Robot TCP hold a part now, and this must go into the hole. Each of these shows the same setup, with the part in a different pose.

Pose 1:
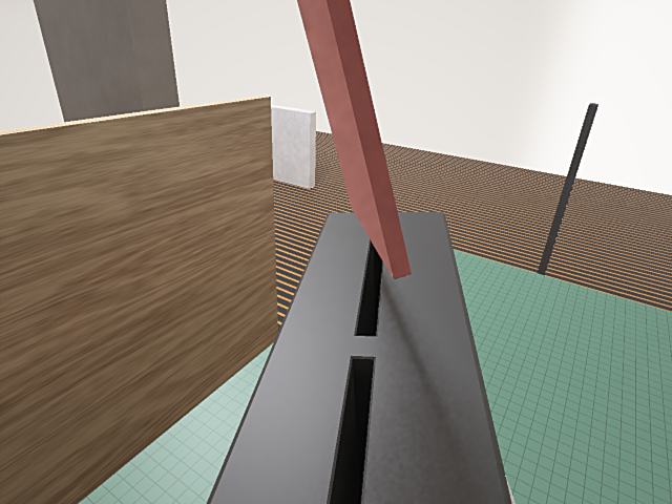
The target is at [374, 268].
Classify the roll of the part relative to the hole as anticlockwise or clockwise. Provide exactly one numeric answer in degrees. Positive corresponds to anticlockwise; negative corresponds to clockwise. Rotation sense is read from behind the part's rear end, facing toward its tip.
+15
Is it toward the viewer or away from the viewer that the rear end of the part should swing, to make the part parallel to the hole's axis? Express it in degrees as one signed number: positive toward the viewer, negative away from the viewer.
+7
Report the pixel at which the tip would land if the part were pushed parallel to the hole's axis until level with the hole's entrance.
[374, 290]

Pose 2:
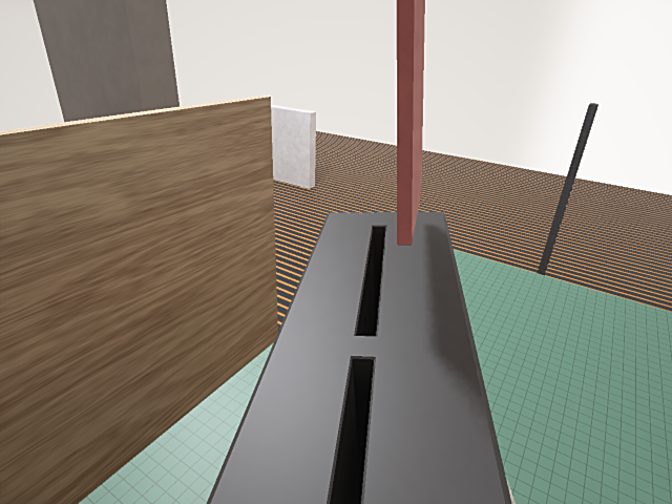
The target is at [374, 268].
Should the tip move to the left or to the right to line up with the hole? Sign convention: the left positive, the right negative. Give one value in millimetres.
+8.8
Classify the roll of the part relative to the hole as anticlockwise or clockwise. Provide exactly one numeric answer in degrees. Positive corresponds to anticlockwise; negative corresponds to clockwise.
-4
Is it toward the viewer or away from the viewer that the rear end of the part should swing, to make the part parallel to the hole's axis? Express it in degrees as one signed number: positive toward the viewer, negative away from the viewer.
+7
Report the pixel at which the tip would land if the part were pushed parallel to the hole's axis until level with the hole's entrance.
[411, 251]

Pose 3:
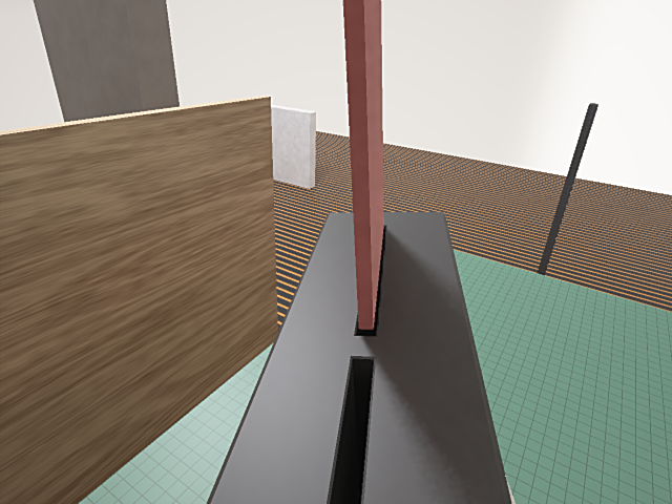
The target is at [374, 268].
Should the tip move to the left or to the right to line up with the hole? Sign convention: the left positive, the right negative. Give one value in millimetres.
0.0
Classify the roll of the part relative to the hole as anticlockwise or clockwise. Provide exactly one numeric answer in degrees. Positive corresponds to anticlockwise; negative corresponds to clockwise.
0
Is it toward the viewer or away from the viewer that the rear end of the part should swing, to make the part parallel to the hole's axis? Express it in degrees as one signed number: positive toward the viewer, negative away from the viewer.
0
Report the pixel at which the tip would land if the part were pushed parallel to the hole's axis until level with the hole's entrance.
[374, 268]

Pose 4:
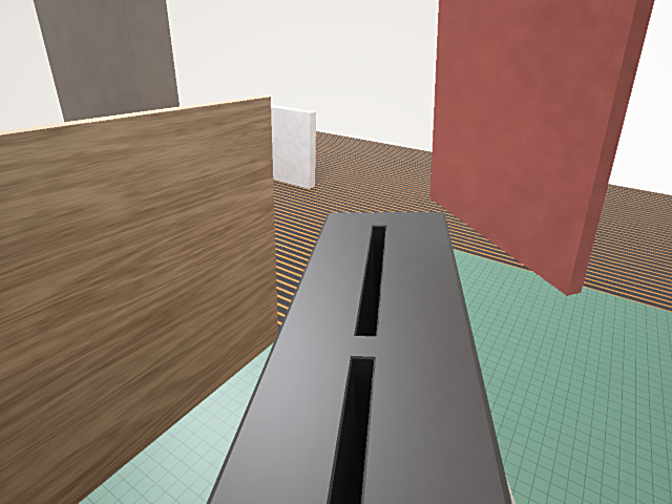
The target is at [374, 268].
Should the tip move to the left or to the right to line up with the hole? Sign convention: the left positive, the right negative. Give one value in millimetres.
+24.3
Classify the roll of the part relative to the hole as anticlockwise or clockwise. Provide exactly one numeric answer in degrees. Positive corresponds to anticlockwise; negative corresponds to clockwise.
+24
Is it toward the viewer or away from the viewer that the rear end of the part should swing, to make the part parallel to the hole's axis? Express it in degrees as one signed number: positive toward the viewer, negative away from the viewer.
-1
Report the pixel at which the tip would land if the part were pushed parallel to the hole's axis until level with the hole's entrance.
[483, 272]

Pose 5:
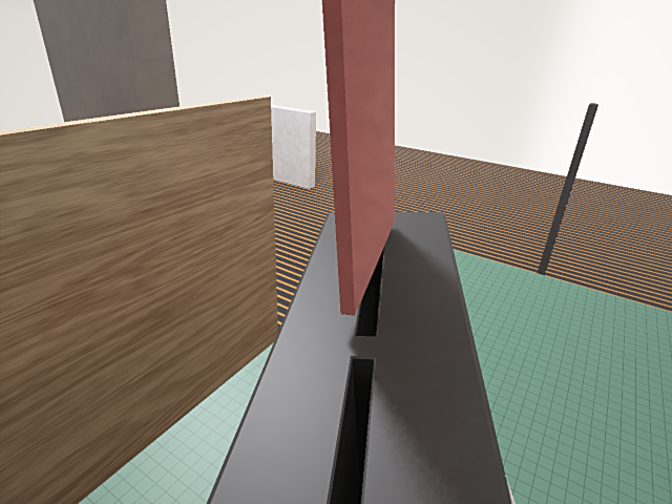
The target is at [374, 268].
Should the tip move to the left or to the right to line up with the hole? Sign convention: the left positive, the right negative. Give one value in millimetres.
-0.1
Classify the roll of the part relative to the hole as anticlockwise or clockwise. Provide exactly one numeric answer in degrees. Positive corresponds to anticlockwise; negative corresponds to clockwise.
-7
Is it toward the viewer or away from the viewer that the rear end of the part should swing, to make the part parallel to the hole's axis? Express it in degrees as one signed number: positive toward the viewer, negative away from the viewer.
+3
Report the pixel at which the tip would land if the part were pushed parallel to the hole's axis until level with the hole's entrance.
[373, 268]

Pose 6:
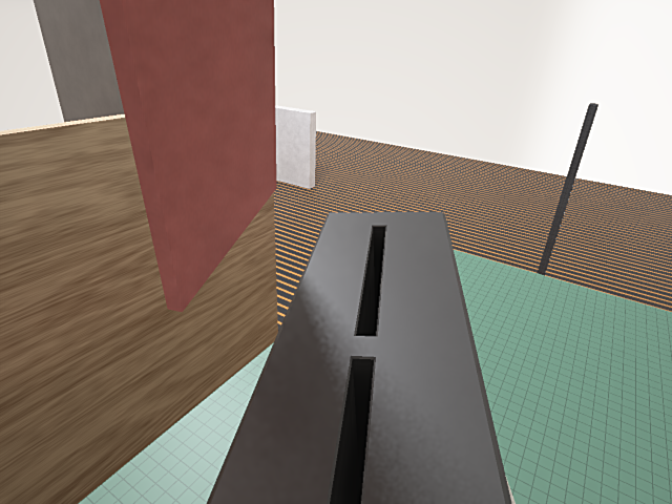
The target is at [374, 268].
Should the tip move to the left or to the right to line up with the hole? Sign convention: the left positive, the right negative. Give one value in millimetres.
-30.2
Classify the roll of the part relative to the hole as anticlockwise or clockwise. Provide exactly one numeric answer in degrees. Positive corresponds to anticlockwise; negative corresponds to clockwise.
-4
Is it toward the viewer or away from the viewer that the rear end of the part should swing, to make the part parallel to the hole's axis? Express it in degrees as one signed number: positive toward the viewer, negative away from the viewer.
-9
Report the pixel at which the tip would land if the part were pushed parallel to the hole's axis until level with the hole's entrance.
[243, 283]

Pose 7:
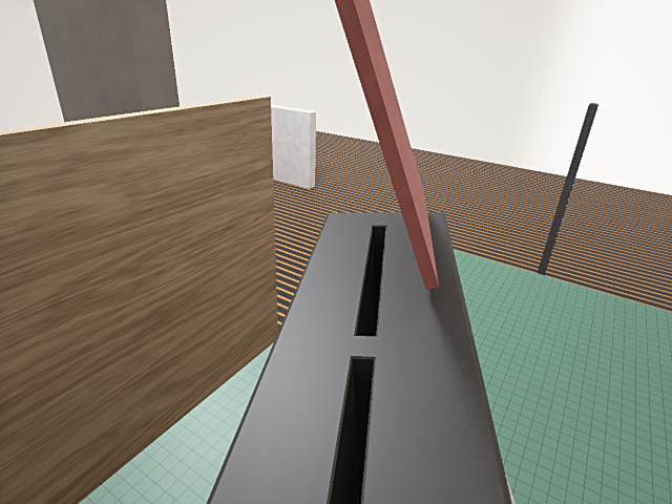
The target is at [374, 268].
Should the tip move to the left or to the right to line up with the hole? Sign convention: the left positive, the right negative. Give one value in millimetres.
+12.1
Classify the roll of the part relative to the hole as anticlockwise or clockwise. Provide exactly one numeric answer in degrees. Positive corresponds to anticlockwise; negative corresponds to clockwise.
+1
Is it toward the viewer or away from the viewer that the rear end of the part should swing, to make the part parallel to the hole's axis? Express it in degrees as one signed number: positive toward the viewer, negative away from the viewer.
-3
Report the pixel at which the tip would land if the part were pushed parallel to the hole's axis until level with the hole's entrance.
[424, 244]

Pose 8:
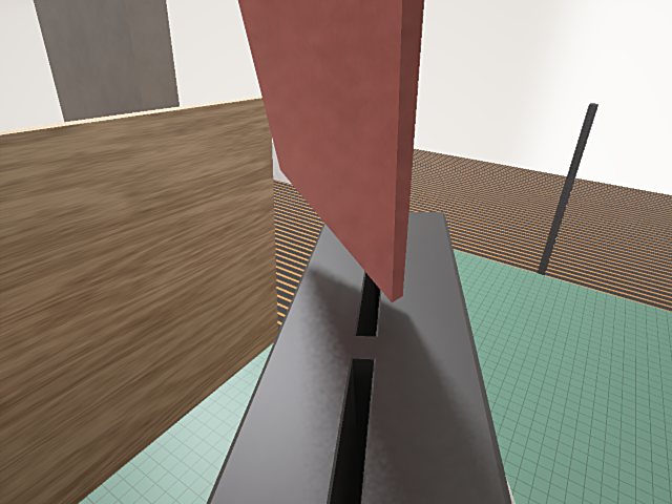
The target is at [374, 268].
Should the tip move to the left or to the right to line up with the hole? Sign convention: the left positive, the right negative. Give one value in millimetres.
-8.9
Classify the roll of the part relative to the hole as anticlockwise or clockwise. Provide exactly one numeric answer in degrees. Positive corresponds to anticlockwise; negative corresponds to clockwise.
+38
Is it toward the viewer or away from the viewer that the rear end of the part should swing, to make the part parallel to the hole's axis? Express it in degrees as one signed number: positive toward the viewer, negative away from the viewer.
-25
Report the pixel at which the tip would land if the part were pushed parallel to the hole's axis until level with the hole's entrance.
[336, 265]
